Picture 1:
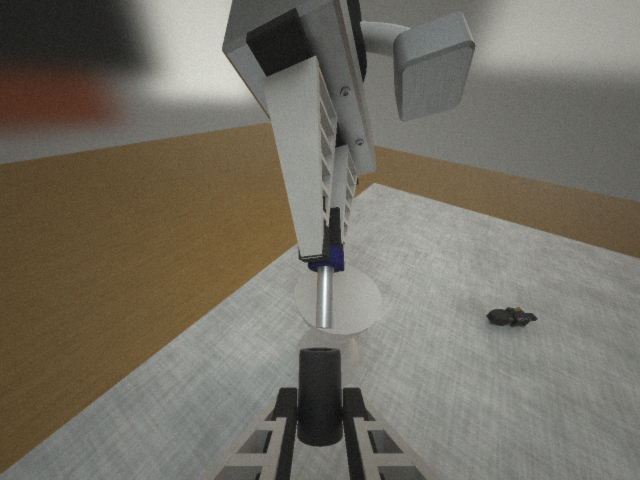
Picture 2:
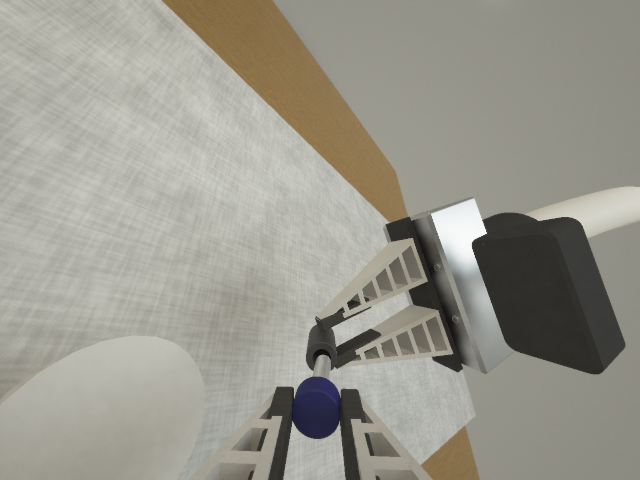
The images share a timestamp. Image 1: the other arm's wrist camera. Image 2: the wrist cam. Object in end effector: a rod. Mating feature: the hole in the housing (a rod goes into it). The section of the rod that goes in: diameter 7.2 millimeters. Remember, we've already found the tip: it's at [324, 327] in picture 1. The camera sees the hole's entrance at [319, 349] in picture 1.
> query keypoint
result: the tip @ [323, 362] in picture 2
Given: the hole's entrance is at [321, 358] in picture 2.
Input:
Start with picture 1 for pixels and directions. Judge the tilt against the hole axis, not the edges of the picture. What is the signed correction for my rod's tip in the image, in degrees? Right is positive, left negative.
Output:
1.9°

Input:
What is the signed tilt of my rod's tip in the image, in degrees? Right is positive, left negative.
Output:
-1.9°

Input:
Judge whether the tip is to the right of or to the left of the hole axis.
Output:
right

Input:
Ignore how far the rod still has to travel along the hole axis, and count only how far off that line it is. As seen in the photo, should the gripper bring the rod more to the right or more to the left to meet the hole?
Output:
It should bring it more to the left.

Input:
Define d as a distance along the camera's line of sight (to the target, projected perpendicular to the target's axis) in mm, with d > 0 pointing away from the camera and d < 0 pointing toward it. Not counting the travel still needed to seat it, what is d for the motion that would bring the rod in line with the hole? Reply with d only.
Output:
1.4

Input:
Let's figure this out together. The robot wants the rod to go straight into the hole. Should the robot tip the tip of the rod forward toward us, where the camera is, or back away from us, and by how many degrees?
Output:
Back away from us, 4.6 degrees.

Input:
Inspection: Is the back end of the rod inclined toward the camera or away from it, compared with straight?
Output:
The back end is inclined 4.6° away from the camera.
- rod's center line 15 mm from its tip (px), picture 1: [325, 289]
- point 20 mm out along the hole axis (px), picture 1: [319, 297]
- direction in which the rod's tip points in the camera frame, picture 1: [-0.03, 0.91, -0.42]
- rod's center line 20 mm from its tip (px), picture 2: [319, 390]
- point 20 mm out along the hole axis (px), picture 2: [321, 383]
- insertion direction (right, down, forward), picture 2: [0.01, 0.01, 1.00]
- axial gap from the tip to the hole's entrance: 8.0 mm
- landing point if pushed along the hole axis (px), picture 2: [323, 354]
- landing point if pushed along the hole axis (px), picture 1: [324, 350]

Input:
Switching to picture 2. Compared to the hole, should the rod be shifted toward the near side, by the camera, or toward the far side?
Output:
Toward the far side, 2.1 mm.

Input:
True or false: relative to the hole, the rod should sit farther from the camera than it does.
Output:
True

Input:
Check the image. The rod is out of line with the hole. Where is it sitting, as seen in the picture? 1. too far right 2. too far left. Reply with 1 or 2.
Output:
1

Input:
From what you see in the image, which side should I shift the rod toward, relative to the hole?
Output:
The left

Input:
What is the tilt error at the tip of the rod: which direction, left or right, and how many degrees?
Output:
Right, 5.0°
